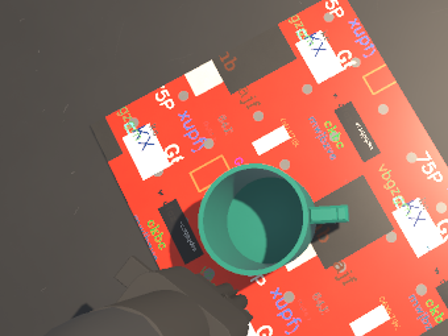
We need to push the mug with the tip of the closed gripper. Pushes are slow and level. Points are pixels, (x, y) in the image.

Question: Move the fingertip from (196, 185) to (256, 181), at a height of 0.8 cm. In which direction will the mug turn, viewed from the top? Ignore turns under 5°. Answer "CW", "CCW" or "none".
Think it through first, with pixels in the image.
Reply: In the image, it goes mostly right.
The center of mass is at (271, 218). Projected to the push's height, it's at (276, 219).
The push's line passes above the center of mass.
Pushing right, above the center of mass, turns it clockwise.
Answer: CW
